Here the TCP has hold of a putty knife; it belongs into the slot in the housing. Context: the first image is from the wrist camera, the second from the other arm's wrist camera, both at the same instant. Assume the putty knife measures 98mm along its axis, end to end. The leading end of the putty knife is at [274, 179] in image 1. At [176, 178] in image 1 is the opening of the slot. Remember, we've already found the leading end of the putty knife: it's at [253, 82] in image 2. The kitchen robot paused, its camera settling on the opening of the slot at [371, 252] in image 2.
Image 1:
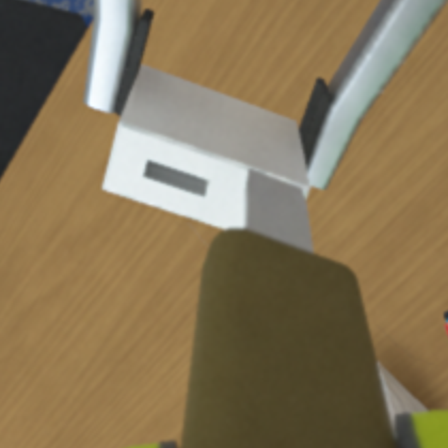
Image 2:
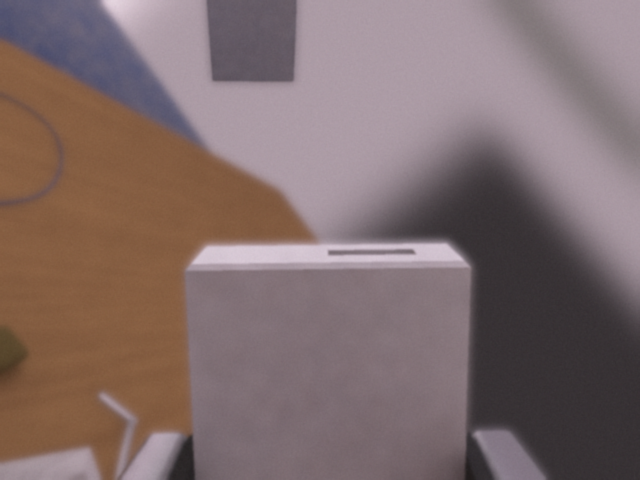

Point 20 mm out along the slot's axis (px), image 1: [170, 214]
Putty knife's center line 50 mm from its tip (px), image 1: [282, 301]
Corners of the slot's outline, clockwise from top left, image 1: [147, 158], [210, 180], [204, 197], [142, 176]
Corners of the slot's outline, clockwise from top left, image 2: [327, 250], [412, 249], [416, 254], [328, 255]
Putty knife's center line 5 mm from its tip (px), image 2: [252, 38]
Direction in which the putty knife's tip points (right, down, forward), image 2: [-0.01, 0.98, 0.19]
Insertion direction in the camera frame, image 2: [0.01, 0.98, 0.19]
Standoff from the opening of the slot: 23.9 mm
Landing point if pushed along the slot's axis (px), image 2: [259, 275]
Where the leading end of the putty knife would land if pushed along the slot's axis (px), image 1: [270, 140]
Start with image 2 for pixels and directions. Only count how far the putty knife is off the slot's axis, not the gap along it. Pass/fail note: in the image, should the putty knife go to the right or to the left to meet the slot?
To the right
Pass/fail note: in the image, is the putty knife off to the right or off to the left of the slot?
Off to the left
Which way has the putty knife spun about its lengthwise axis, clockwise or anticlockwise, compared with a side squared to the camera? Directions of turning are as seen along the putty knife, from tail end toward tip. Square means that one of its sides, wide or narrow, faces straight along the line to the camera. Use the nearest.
Clockwise
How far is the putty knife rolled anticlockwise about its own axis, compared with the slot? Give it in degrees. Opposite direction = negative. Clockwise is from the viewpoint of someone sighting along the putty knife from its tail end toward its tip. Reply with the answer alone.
-2
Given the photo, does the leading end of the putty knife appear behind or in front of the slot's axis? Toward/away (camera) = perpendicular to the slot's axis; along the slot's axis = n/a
In front
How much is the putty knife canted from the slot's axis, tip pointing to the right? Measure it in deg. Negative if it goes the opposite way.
-1
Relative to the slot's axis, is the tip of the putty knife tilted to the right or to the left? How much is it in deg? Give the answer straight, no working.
Left, 1°
